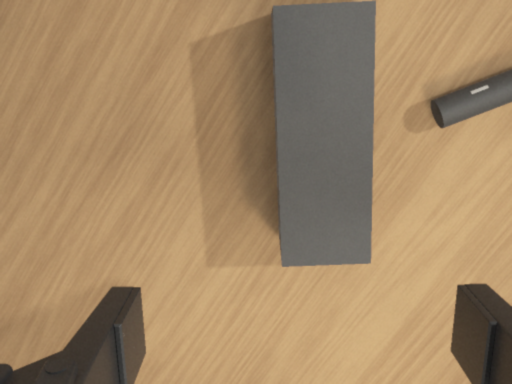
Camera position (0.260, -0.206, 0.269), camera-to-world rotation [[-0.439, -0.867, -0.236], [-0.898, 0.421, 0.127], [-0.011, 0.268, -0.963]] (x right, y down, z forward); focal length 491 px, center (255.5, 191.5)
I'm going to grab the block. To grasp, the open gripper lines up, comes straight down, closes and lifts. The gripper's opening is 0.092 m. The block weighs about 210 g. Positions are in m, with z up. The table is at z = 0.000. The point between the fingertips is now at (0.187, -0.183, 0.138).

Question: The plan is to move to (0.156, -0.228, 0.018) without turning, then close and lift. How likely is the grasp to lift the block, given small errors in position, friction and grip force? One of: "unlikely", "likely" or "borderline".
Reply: unlikely

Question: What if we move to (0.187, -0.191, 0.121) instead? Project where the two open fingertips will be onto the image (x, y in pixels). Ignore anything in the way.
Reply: (178, 285) and (457, 282)

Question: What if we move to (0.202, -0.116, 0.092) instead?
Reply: (7, 296) and (237, 294)

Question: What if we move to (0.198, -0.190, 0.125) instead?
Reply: (156, 265) and (447, 262)
